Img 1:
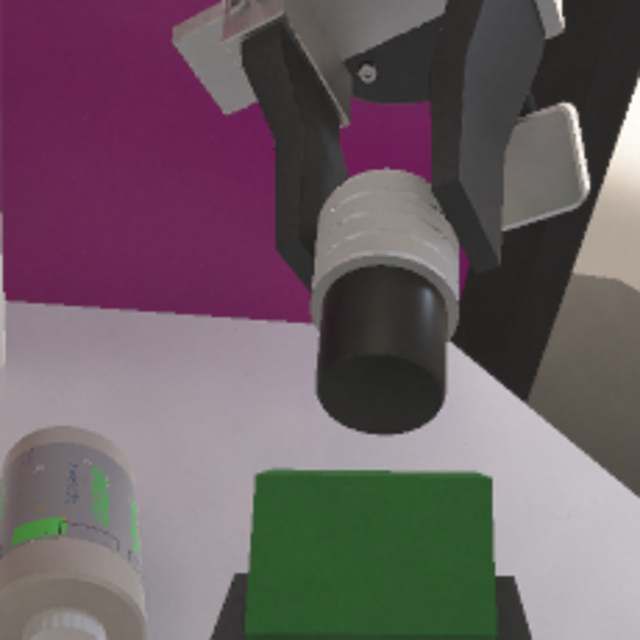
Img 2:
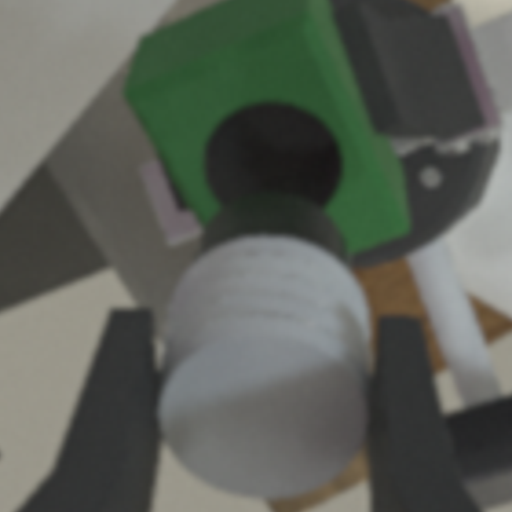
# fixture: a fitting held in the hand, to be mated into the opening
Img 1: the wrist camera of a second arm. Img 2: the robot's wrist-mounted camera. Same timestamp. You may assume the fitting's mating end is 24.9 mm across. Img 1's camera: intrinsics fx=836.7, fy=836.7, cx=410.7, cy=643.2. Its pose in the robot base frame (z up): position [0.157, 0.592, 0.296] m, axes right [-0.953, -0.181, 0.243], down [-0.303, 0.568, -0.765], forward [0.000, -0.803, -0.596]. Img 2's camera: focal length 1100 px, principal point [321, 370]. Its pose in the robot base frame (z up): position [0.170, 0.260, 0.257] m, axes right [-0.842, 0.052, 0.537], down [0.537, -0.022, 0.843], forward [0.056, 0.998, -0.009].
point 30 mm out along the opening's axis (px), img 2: [267, 256]
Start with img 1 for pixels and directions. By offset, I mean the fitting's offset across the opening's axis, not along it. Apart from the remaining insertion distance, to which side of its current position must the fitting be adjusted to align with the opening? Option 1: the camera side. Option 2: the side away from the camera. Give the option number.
2
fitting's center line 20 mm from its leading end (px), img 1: [384, 315]
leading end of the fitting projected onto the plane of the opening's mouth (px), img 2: [277, 177]
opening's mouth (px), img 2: [273, 167]
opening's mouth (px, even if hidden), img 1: [379, 533]
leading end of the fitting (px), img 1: [380, 397]
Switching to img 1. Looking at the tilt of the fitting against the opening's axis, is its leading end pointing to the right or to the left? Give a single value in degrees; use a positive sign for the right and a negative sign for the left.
-2
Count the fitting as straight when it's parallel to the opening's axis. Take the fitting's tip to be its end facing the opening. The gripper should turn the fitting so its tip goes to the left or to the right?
So the tip goes to the right.
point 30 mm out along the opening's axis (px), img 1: [382, 392]
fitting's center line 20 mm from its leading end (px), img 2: [269, 324]
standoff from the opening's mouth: 27.4 mm
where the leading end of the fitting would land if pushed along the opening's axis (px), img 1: [378, 527]
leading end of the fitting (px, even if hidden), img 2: [272, 258]
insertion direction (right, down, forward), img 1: [0.00, 0.95, -0.32]
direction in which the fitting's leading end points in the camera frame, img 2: [-0.01, -0.57, 0.82]
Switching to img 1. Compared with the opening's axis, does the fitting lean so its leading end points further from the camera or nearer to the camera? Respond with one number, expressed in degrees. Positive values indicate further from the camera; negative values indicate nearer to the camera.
-3
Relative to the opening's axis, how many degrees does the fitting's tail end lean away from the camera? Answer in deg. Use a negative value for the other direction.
3
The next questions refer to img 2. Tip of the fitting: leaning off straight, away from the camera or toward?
Away
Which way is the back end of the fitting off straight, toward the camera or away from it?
Toward the camera, by 3°.
